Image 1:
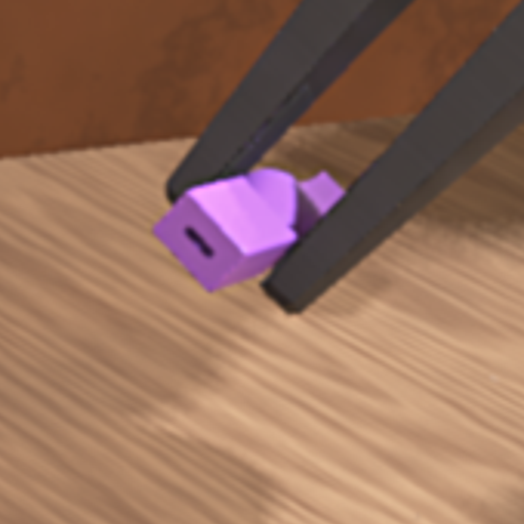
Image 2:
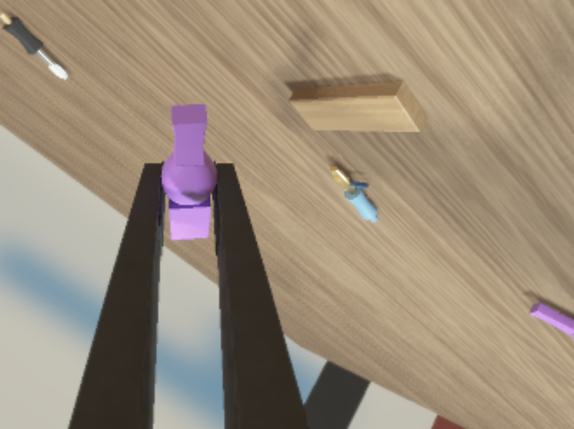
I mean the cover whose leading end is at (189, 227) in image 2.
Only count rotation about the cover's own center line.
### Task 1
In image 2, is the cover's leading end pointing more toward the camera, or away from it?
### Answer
Away
